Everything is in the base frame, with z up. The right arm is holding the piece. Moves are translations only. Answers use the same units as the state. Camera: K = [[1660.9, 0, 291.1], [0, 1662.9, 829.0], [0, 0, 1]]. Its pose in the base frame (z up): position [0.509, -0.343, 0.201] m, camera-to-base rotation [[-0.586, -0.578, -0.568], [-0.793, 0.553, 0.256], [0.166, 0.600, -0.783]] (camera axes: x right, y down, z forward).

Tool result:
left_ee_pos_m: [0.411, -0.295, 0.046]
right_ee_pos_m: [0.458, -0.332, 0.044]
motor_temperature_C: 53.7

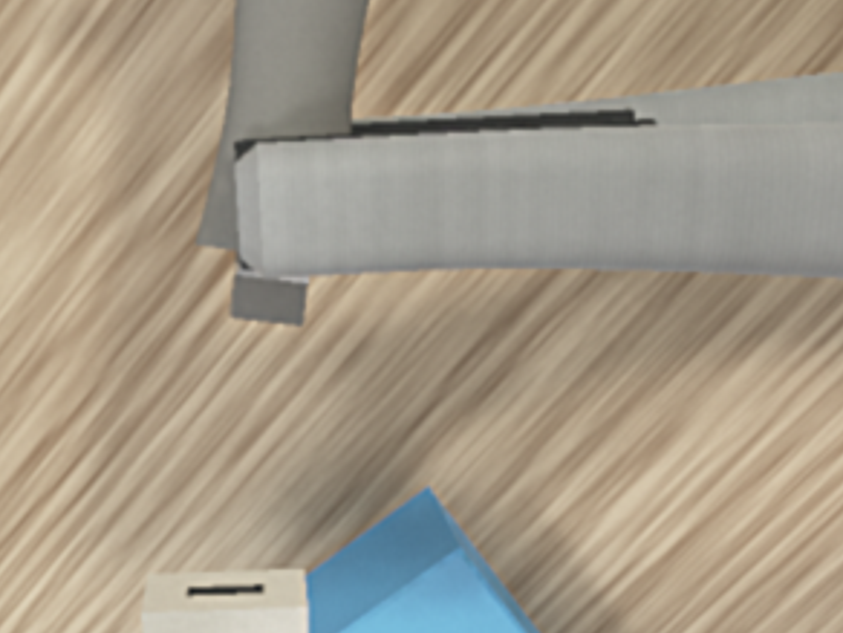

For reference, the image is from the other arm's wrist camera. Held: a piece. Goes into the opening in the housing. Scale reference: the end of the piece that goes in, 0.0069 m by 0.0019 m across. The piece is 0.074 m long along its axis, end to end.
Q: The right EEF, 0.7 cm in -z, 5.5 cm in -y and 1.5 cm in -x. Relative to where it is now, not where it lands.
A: [-0.015, -0.055, -0.007]
